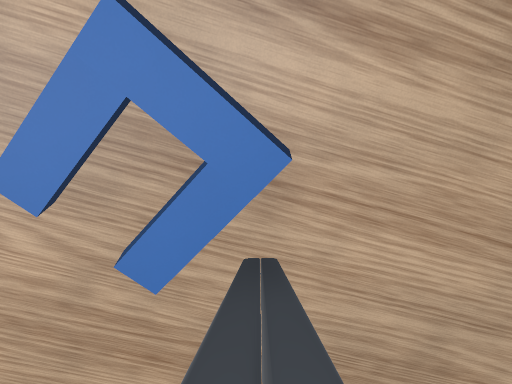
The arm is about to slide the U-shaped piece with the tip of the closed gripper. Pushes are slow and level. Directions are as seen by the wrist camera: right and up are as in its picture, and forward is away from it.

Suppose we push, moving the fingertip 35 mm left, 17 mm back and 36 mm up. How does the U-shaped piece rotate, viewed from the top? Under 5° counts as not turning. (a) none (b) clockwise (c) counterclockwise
a

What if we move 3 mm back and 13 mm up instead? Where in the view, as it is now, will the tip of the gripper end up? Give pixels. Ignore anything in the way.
(260, 231)

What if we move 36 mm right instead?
(344, 262)
